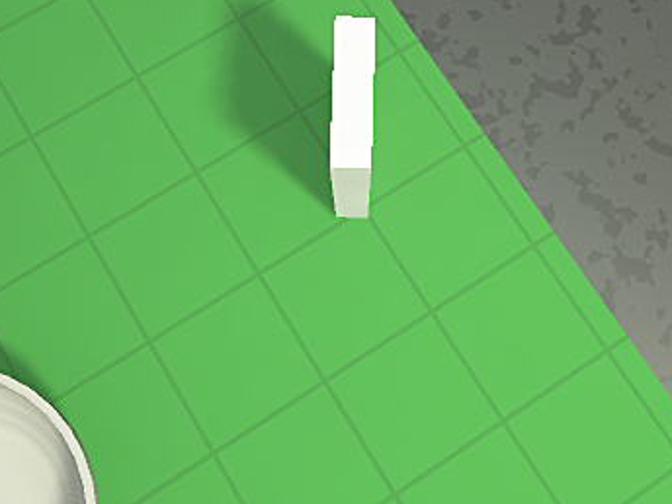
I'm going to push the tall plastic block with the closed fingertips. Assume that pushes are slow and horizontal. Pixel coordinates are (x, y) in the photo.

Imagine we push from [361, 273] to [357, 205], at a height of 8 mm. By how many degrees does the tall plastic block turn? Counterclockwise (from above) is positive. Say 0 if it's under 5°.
0
